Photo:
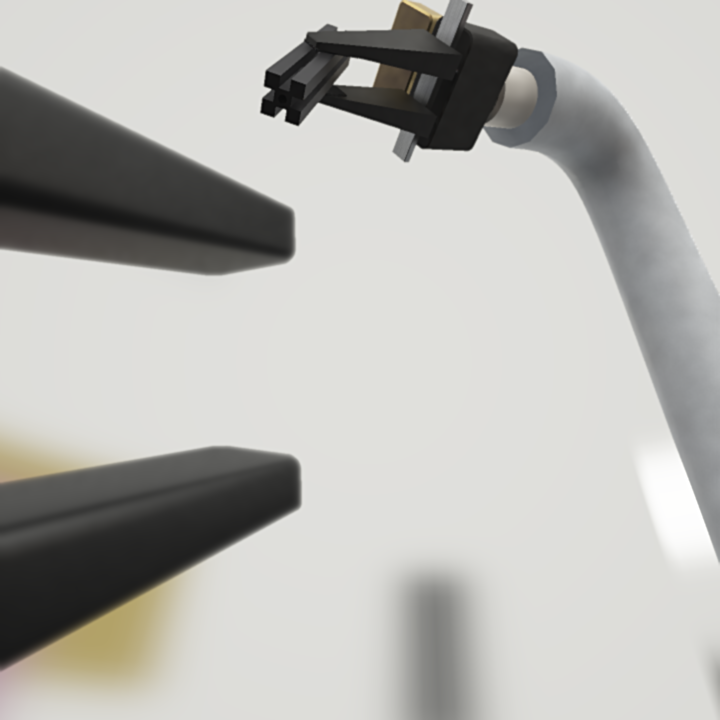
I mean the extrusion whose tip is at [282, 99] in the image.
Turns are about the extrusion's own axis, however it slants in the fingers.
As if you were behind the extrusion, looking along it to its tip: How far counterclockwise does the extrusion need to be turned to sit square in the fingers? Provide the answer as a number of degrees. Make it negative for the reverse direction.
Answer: 4
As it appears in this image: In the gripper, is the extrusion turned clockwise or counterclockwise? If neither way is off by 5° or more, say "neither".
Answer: neither
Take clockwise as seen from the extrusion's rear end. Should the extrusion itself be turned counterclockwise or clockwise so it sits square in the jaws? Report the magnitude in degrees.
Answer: Counterclockwise, 4°
